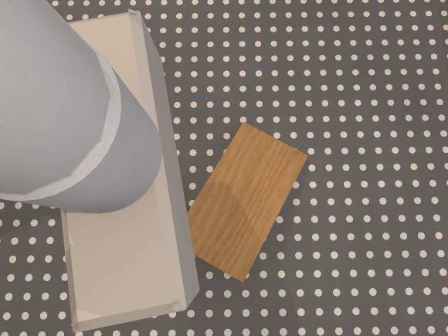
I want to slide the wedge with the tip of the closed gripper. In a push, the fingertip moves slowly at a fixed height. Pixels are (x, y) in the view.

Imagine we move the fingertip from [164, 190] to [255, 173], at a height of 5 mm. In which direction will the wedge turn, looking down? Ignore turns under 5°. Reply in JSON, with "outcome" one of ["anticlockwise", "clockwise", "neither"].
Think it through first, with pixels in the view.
In the view, it goes mostly right.
The center of mass is at [234, 212].
The push's line passes above the center of mass.
Pushing right, above the center of mass, turns it clockwise.
Answer: {"outcome": "clockwise"}
